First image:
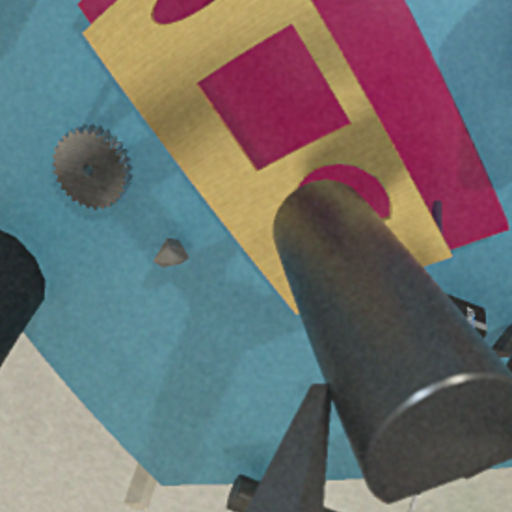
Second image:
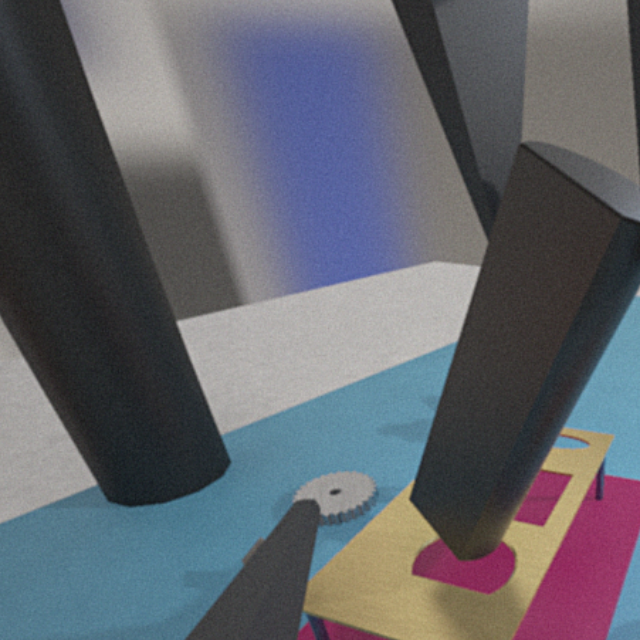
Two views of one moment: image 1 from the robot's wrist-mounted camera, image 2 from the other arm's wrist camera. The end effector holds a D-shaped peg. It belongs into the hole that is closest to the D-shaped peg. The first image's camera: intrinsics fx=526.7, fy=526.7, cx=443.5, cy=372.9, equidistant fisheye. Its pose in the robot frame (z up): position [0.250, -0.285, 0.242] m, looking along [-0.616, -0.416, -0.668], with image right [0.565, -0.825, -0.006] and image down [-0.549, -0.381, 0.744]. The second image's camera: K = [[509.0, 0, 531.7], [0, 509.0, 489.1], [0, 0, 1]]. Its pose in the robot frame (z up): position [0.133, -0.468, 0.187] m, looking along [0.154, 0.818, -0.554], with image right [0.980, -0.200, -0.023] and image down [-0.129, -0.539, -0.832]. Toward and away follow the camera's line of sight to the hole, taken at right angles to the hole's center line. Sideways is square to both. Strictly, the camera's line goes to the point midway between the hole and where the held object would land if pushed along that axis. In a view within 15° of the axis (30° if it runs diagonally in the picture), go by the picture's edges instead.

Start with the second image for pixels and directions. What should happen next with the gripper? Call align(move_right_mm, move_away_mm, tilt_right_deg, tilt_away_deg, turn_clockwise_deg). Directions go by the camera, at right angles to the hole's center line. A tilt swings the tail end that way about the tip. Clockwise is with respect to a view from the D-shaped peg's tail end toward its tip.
align(0.9, -5.2, -20, 16, -23)

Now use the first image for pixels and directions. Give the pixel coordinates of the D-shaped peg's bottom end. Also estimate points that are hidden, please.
(321, 227)

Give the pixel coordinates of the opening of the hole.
(341, 208)

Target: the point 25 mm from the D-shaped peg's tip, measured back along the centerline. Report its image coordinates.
(336, 252)

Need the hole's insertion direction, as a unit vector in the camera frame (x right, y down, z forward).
[0.01, -0.74, 0.67]

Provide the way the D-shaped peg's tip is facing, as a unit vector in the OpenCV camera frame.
[-0.40, -0.59, 0.70]

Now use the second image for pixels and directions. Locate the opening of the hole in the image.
(463, 562)

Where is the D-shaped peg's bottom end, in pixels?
(455, 520)

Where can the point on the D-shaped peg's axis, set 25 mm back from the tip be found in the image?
(473, 476)

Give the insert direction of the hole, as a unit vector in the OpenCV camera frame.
[0.02, 0.83, 0.55]

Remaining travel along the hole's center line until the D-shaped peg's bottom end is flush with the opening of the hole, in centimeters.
1.75 cm

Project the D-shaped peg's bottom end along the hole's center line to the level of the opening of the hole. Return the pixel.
(460, 554)

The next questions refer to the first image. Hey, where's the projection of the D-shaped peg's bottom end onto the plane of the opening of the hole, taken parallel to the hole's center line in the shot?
(329, 204)

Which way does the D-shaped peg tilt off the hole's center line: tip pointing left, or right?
left

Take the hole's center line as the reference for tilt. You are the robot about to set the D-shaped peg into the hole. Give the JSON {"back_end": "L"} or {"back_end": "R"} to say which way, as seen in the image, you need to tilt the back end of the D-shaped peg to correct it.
{"back_end": "L"}
